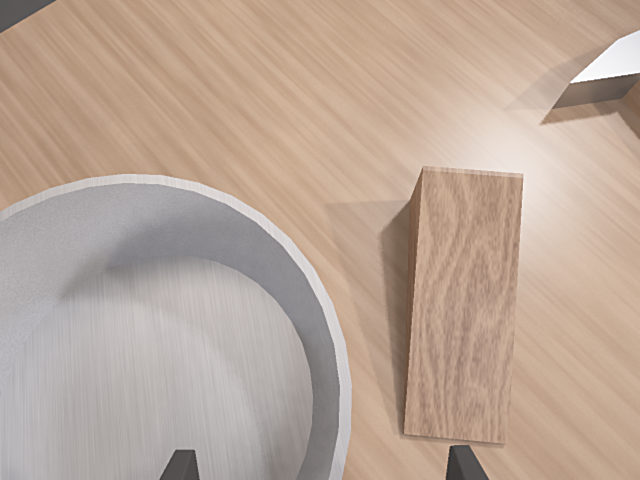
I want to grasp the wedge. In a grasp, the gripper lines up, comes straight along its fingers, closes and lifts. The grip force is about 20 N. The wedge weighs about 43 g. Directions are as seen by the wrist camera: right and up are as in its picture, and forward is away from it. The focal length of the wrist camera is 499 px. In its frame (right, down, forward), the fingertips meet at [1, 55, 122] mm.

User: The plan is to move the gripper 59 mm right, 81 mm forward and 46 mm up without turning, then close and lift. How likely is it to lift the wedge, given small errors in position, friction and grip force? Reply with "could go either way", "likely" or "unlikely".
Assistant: likely
